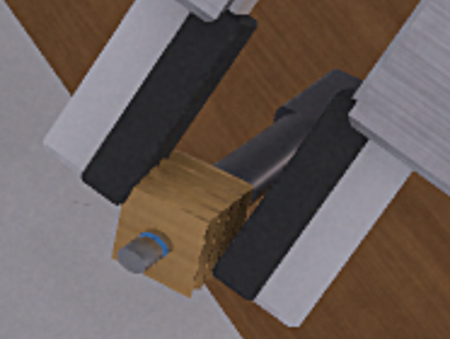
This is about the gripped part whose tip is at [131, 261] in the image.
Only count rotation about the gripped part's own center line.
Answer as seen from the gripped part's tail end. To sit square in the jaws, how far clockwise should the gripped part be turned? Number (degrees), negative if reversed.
-17
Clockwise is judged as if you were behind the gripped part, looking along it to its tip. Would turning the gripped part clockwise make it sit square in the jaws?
no
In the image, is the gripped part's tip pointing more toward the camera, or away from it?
toward
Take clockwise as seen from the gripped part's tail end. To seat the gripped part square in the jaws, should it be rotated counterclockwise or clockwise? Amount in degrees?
counterclockwise, 17 degrees
